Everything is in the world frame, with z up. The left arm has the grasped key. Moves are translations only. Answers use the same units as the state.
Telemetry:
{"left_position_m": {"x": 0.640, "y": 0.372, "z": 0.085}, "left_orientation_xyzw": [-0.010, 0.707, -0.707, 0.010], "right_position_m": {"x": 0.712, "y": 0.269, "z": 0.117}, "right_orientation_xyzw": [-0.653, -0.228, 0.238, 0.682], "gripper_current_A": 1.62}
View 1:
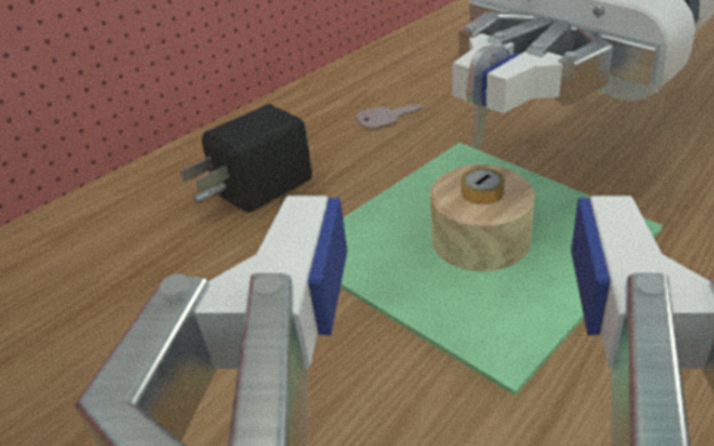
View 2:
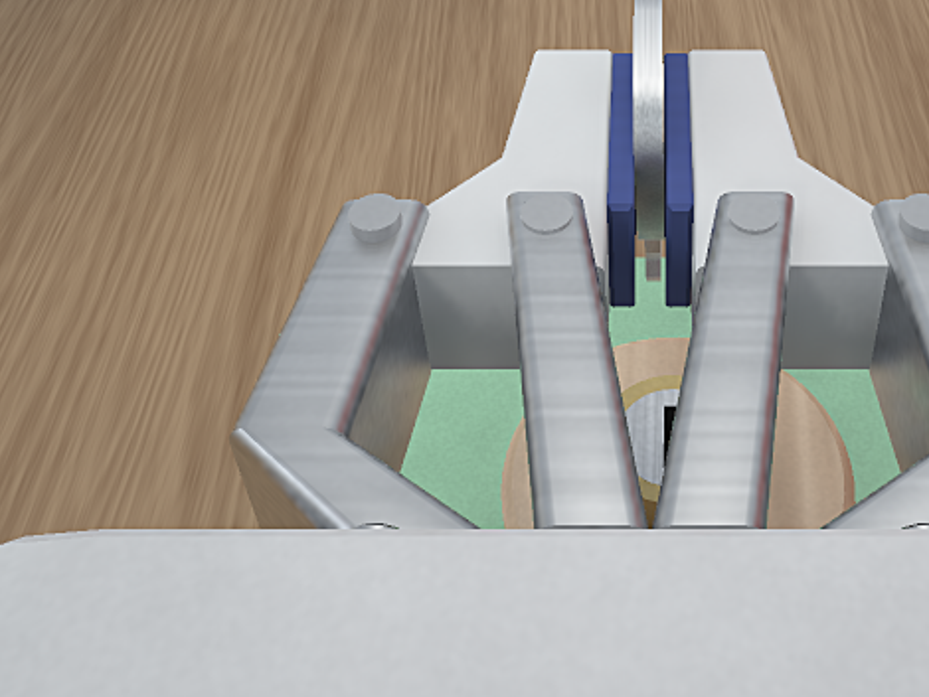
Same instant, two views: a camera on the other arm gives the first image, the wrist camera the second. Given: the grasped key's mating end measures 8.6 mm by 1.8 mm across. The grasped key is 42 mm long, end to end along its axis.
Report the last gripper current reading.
1.62 A
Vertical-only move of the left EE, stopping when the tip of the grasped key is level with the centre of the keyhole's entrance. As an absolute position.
{"x": 0.640, "y": 0.372, "z": 0.064}
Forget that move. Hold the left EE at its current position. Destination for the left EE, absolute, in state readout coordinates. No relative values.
{"x": 0.640, "y": 0.372, "z": 0.085}
